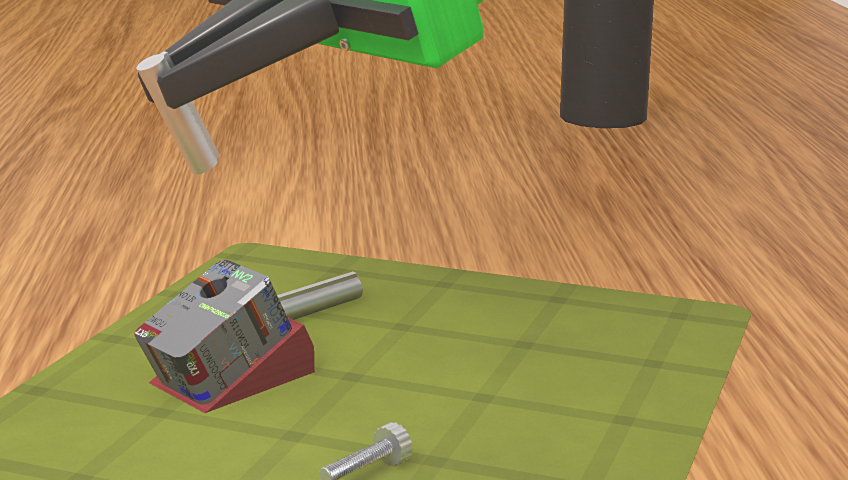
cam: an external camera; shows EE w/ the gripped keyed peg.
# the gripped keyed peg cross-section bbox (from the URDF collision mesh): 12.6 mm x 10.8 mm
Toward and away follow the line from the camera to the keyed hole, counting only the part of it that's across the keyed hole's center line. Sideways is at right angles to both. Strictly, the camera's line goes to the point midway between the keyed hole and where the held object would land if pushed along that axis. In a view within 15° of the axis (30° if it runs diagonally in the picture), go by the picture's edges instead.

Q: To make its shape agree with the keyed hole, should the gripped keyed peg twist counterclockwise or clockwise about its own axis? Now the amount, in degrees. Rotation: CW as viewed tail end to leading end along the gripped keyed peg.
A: 2.3 degrees counterclockwise
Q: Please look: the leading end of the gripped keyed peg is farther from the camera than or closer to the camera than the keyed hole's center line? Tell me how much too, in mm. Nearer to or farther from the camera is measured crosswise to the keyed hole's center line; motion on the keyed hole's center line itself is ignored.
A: 3.9 mm farther
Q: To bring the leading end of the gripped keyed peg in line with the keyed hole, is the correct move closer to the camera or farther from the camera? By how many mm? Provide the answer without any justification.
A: 3.9 mm closer
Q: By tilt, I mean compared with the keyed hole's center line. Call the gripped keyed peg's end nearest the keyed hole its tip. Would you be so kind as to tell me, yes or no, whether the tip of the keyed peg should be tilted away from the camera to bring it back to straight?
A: Yes
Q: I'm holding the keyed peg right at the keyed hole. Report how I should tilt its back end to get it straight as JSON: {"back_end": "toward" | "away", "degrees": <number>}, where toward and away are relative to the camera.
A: {"back_end": "toward", "degrees": 4.4}
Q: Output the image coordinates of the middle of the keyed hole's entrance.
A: [213, 287]
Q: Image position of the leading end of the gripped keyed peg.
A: [204, 166]
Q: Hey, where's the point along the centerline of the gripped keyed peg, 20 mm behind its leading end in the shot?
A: [181, 121]
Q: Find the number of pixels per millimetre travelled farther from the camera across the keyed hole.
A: 1.4
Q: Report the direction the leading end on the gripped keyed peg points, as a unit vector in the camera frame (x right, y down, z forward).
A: [0.35, 0.79, 0.51]
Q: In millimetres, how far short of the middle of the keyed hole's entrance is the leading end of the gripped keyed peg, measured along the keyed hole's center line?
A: 48.1 mm
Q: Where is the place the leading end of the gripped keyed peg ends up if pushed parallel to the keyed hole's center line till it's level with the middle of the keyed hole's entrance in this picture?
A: [250, 263]
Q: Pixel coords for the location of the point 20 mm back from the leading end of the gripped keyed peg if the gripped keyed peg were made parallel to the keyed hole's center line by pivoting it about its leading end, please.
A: [183, 122]
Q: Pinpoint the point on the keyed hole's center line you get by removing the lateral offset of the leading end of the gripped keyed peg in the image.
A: [164, 190]
